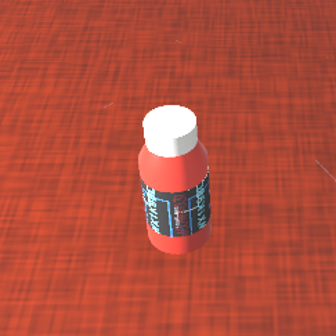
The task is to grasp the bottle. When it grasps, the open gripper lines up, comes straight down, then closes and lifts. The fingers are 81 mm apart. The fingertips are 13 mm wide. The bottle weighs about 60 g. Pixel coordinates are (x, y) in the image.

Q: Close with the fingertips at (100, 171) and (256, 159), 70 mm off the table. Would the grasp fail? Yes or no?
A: Yes
